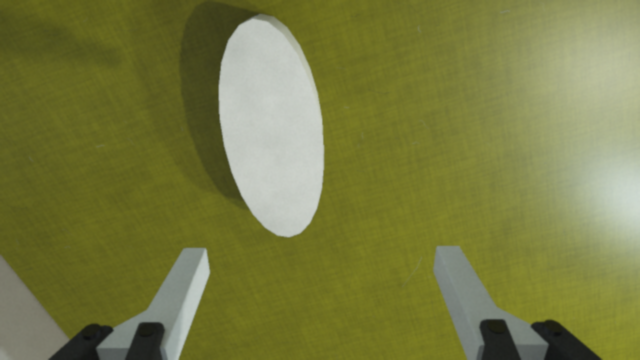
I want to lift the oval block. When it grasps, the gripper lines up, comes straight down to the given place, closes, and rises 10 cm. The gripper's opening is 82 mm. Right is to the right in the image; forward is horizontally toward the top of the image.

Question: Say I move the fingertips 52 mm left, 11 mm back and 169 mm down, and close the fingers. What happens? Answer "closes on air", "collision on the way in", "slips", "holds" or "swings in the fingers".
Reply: collision on the way in

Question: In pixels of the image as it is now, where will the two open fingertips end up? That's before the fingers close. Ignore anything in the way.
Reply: [192, 131] and [304, 130]

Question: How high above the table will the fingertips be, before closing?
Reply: 18 mm

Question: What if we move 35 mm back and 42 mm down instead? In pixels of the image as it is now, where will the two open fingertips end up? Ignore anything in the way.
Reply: [236, 265] and [404, 264]

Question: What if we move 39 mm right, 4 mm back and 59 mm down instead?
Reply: [317, 194] and [484, 192]

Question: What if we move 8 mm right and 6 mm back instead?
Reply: [230, 274] and [453, 272]

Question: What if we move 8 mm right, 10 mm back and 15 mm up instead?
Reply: [225, 313] and [466, 311]
